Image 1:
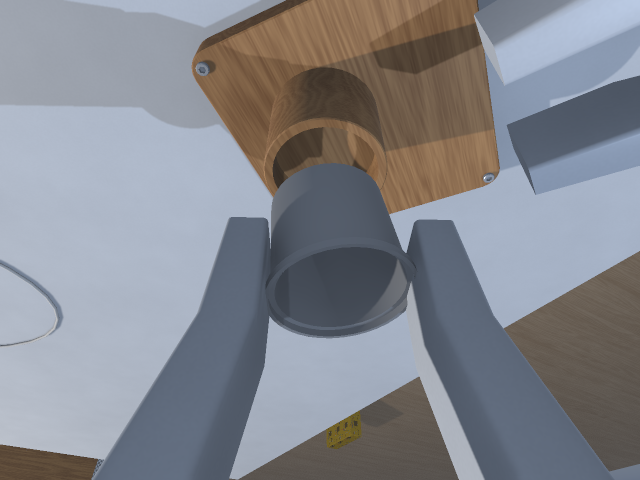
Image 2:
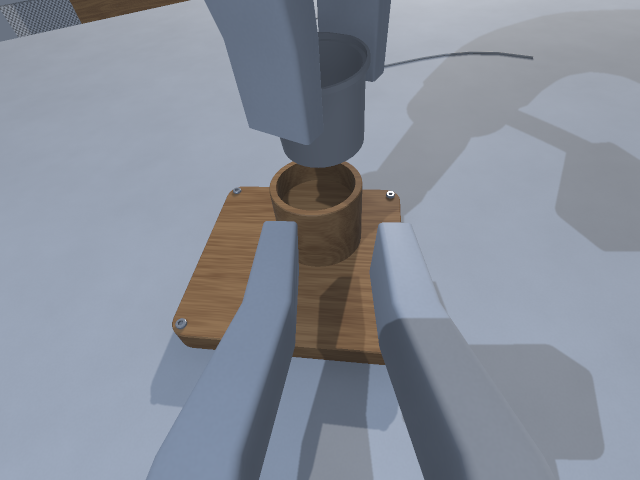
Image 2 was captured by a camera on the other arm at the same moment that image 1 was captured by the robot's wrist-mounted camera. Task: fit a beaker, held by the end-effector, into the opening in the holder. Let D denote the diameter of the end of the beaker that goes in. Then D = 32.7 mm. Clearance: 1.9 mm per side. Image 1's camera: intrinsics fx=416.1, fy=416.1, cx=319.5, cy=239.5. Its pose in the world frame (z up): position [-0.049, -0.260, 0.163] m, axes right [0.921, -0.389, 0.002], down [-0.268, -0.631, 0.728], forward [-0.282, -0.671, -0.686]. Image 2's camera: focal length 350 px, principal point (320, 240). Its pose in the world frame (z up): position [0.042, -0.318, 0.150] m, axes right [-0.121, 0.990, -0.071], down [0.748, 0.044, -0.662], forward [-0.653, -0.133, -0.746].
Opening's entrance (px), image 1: (325, 173)
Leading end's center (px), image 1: (326, 208)
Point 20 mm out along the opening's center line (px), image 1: (326, 213)
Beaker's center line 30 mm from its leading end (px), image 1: (341, 290)
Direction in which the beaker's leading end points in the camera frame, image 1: [-0.11, -0.72, 0.69]
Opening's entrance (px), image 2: (315, 182)
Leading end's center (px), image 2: (322, 139)
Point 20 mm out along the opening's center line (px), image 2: (311, 145)
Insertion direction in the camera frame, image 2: [0.07, 0.66, 0.75]
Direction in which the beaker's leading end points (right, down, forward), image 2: [0.12, 0.59, 0.80]
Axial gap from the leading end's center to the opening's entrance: 24.2 mm
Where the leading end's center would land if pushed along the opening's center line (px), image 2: (326, 186)
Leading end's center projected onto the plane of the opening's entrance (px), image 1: (325, 159)

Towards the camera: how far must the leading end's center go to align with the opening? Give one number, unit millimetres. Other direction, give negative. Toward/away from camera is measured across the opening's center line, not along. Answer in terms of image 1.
-5.8

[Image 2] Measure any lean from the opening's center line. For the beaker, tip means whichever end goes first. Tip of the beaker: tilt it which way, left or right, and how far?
3° to the left

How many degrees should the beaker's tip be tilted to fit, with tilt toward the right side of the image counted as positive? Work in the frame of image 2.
-3°
